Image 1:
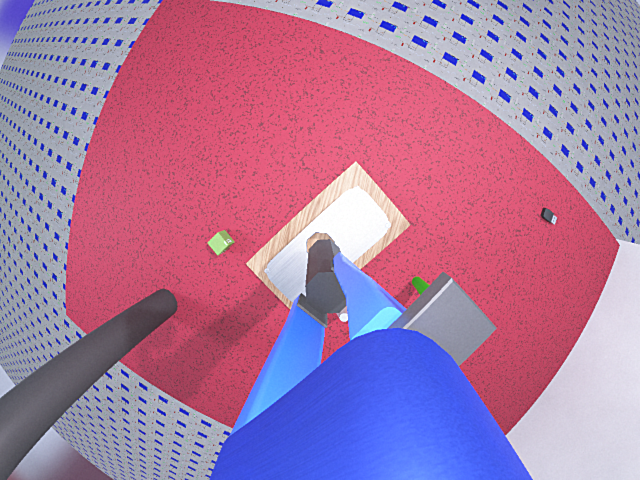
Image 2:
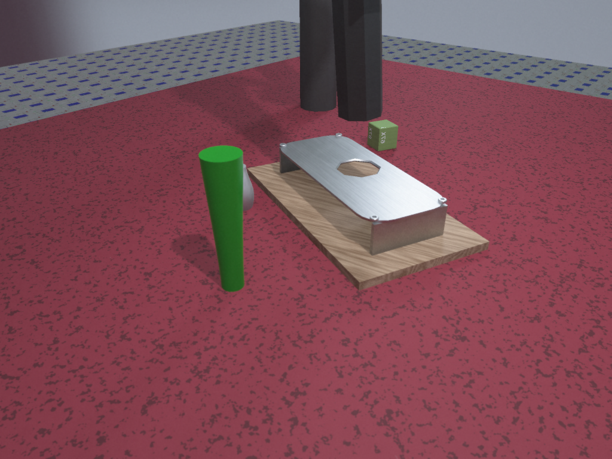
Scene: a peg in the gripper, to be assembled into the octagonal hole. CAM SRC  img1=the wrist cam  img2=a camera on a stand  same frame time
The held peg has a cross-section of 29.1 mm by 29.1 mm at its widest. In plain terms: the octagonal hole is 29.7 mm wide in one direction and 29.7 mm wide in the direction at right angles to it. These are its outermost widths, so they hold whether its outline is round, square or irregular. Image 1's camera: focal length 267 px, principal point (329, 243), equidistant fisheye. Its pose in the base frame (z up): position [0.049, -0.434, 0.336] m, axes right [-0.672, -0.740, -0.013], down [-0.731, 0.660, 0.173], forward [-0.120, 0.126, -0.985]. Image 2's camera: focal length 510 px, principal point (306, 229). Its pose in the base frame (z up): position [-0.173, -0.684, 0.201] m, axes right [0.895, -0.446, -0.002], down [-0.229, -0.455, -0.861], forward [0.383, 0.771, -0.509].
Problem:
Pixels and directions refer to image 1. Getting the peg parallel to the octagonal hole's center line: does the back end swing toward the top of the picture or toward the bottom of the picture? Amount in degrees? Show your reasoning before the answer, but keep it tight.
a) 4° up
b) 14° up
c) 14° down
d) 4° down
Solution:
Tip at (324, 254)
50 mm back along its center line: (326, 273)
If it were straight, that would be at (322, 268)
The difference has a component of 4.6 px toward the bottom of the picture
At about 1.26 px/mm, that's 4.6 / 1.26 = 3.7 mm
Its back end leans asin(3.7 / 50) = 4° that way, so its tip points toward the top of the picture
Answer: a

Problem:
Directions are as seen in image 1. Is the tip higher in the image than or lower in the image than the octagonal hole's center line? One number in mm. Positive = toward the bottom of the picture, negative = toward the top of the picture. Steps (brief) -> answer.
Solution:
Tip at (324, 254), octagonal hole at (320, 246)
Gap along the axis ≈ 43.2 mm
Pushed straight in, it lands at (325, 246)
Its miss has a component of 0.5 px toward the top of the picture
Scale that way ≈ 0.89 px/mm
Offset = 0.5 / 0.89 = 0.6 mm
Answer: -0.6

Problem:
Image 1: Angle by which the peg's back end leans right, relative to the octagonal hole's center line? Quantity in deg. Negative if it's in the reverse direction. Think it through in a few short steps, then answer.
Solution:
Tip at (324, 254)
50 mm back along its center line: (326, 273)
If it were straight, that would be at (322, 268)
The difference has a component of 4.1 px right
At about 1.31 px/mm, that's 4.1 / 1.31 = 3.1 mm
Its back end leans asin(3.1 / 50) = 4° that way, so its tip points left
Answer: 4

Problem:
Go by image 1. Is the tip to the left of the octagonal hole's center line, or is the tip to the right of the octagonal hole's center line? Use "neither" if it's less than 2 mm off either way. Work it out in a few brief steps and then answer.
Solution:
Tip at (324, 254), octagonal hole at (320, 246)
Gap along the axis ≈ 43.2 mm
Pushed straight in, it lands at (325, 246)
Its miss has a component of 5.3 px right
Scale that way ≈ 0.91 px/mm
Offset = 5.3 / 0.91 = 5.8 mm
Answer: right
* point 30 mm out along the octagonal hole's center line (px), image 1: (319, 252)
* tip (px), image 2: (360, 113)
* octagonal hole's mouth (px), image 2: (358, 167)
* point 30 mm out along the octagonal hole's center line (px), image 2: (360, 128)
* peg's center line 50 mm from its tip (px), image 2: (358, 38)
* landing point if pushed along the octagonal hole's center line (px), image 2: (357, 170)
